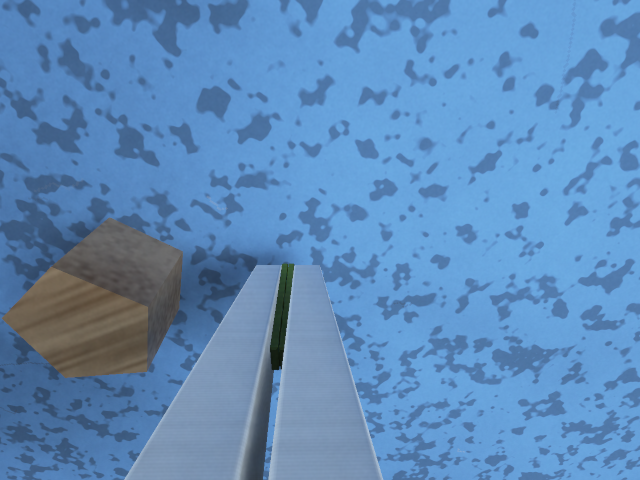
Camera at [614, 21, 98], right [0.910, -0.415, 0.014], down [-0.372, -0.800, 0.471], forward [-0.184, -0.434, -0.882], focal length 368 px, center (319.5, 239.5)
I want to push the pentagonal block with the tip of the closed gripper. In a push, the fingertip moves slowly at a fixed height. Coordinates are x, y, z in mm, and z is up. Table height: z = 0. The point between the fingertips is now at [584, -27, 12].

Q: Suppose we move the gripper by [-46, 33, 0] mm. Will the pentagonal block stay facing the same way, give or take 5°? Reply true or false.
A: false
